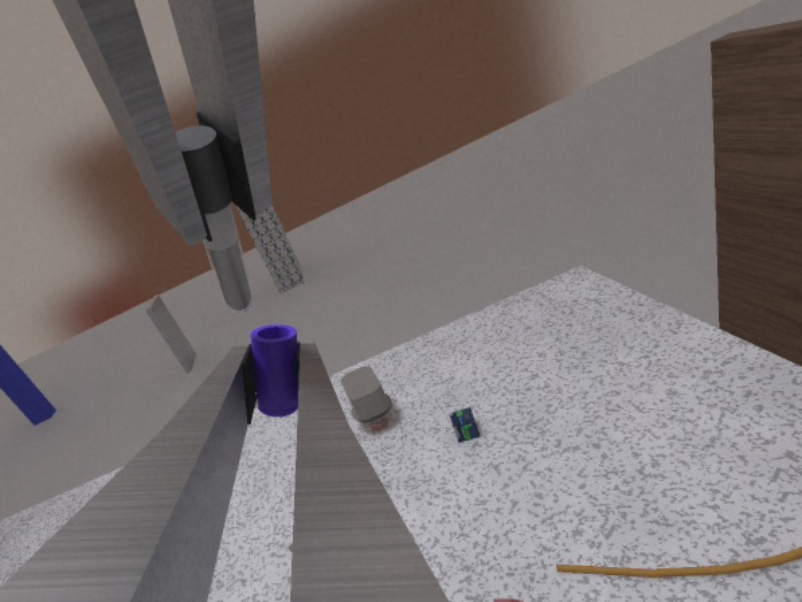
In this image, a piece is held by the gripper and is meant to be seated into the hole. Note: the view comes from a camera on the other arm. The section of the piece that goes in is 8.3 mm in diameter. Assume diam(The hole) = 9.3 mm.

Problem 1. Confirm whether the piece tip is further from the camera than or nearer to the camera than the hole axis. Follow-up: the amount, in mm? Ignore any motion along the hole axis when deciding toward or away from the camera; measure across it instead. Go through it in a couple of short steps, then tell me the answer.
Tip at (241, 308), hole at (273, 332)
Gap along the axis ≈ 7.8 mm
Pushed straight in, it lands at (244, 335)
Its miss has a component of 0.2 px nearer to the camera
Scale that way ≈ 1.32 px/mm
Offset = 0.2 / 1.32 = 0.2 mm
=> nearer, 0.2 mm
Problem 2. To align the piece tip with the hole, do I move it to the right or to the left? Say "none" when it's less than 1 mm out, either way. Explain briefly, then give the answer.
Tip at (241, 308), hole at (273, 332)
Gap along the axis ≈ 7.8 mm
Pushed straight in, it lands at (244, 335)
Its miss has a component of 29.2 px to the left
Scale that way ≈ 3.56 px/mm
Offset = 29.2 / 3.56 = 8.2 mm
=> right
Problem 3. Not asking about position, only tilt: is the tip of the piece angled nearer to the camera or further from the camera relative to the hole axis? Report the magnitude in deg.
further, 25°
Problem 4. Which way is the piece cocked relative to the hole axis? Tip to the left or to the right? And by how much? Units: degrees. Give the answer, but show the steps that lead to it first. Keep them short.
Tip at (241, 308)
30 mm back along its center line: (213, 213)
If it were straight, that would be at (229, 192)
The difference has a component of 15.5 px to the left
At about 4.28 px/mm, that's 15.5 / 4.28 = 3.6 mm
Its rear end leans asin(3.6 / 30) = 7° that way, so its tip points to the right
=> right, 7°
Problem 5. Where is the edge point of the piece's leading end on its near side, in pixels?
(242, 313)
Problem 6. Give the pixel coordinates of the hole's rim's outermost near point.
(274, 339)
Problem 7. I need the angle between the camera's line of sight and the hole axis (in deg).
68°
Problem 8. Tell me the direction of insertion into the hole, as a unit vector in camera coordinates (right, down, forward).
[0.04, 0.89, 0.45]
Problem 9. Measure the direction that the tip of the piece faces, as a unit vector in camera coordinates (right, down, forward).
[0.11, 0.61, 0.79]
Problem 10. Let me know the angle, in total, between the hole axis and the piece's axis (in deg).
26°
